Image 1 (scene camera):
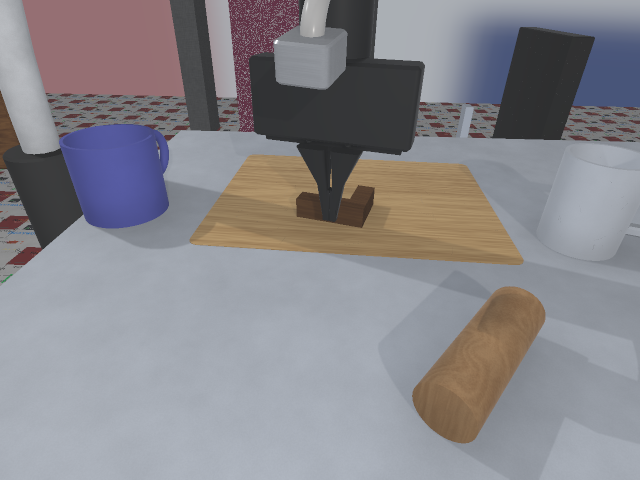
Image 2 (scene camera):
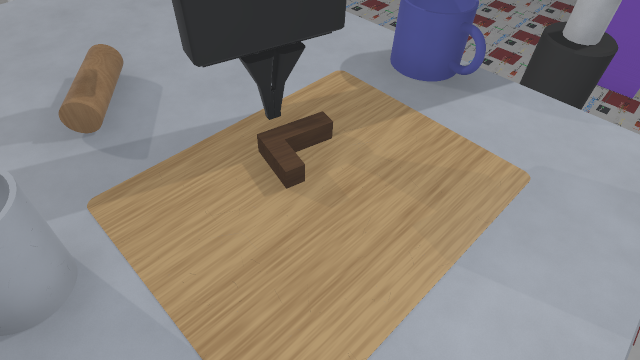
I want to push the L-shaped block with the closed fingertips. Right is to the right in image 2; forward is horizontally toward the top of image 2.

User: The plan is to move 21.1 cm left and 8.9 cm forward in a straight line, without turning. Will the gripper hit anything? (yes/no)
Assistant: yes
